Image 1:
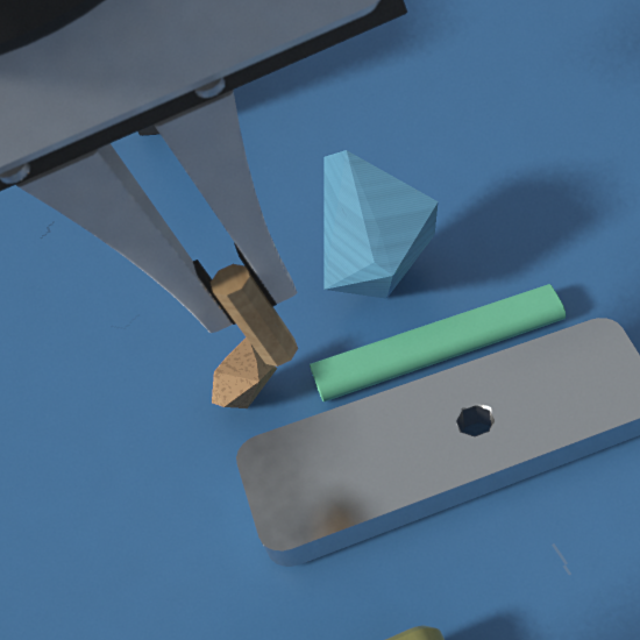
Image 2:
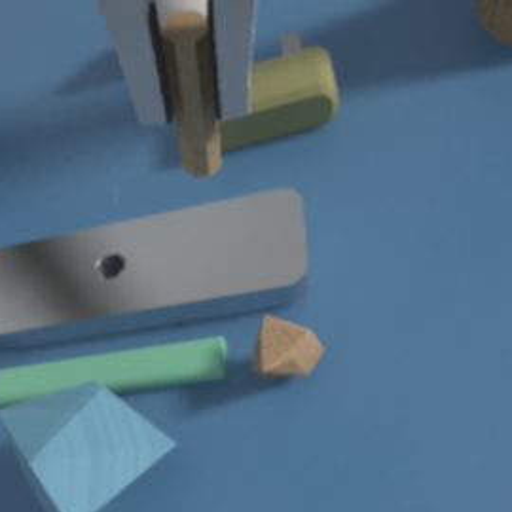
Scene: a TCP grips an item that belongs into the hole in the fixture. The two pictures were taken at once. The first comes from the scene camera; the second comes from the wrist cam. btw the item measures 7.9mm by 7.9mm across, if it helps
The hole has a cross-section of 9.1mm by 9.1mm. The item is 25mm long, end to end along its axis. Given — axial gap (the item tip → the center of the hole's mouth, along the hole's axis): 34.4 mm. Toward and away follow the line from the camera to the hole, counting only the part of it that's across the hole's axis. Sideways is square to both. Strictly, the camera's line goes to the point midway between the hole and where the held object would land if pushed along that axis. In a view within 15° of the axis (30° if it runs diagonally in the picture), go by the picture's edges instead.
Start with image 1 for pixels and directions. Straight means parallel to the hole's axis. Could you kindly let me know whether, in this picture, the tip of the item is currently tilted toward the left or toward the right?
The tip is tilted toward the right.
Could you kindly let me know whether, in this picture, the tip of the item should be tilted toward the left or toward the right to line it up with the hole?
The tip should be tilted toward the left.
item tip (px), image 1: (280, 351)
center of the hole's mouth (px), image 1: (475, 419)
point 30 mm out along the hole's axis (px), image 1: (463, 344)
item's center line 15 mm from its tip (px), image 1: (250, 309)
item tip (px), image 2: (201, 162)
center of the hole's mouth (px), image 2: (110, 265)
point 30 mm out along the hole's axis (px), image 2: (55, 180)
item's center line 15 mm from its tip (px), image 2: (192, 88)
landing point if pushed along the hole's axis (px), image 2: (236, 274)
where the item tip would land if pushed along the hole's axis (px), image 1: (313, 437)
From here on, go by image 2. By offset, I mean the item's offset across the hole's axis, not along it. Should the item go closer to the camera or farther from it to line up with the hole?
Farther
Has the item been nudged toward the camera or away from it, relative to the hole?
Toward it
